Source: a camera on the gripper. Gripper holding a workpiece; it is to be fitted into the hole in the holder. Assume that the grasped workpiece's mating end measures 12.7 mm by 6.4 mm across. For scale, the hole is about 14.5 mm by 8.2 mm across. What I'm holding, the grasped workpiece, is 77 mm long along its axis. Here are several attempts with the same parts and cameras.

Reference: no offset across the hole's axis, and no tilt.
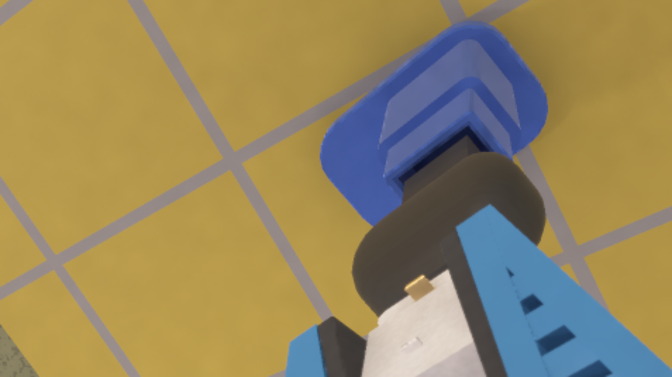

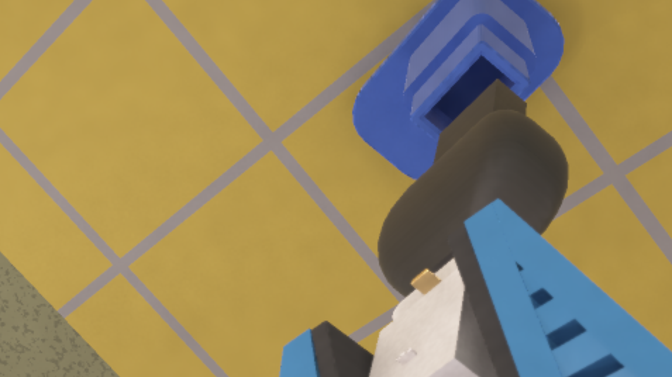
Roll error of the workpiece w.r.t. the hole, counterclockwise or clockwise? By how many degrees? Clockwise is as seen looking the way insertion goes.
0°
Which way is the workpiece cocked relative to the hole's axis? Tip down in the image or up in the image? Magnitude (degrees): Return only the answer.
9° up
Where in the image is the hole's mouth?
x=468, y=101
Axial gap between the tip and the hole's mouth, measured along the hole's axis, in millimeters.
Can't tell exactly from nearly end-on: probably 4 to 24 mm. A side view would help.

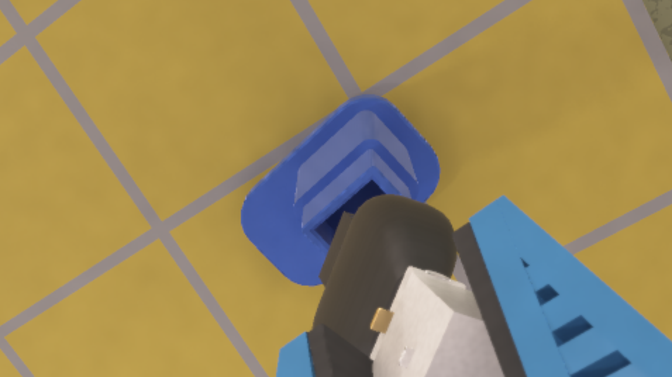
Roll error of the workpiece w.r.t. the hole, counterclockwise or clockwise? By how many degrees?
27° counterclockwise
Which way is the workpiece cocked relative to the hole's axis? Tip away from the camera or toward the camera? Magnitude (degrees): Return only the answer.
6° away
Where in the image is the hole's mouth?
x=356, y=220
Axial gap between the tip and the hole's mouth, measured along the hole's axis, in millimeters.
11.6 mm

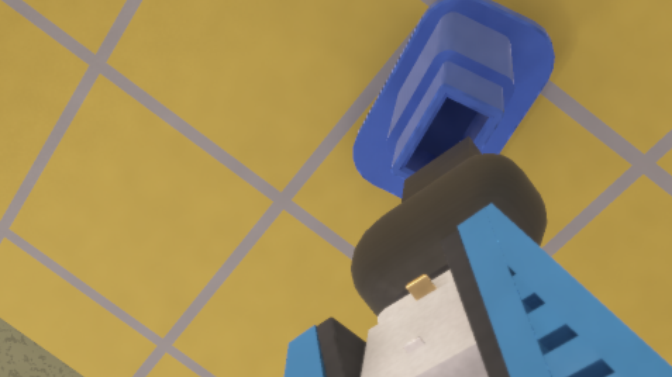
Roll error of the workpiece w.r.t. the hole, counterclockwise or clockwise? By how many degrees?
25° clockwise
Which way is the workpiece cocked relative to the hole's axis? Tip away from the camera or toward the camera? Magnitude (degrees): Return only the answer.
2° away
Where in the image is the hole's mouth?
x=445, y=144
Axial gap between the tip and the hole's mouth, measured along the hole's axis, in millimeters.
9.1 mm

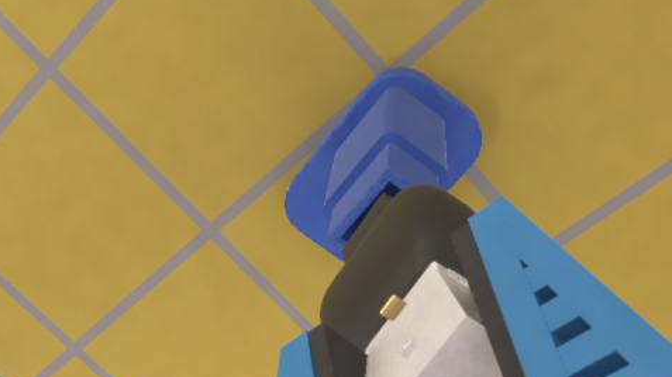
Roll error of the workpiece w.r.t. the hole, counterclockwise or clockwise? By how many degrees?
3° counterclockwise
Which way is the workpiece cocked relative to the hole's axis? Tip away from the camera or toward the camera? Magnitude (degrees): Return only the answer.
11° away
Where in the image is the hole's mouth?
x=381, y=223
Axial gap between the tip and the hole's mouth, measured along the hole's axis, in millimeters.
10.0 mm

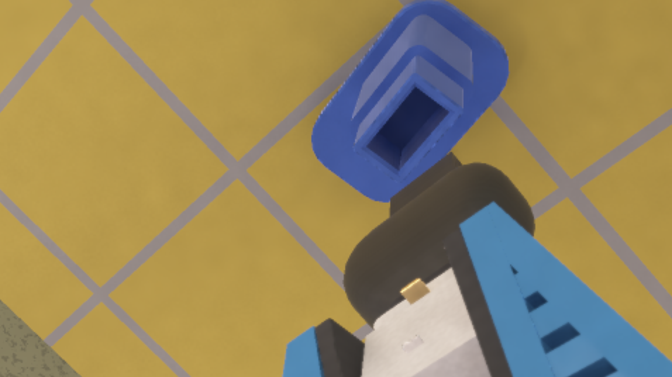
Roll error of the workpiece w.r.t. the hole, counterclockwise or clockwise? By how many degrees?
13° clockwise
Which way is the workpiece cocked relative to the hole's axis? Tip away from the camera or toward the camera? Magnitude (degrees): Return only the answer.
3° away
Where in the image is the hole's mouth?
x=406, y=130
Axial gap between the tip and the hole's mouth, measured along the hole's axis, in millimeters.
21.1 mm
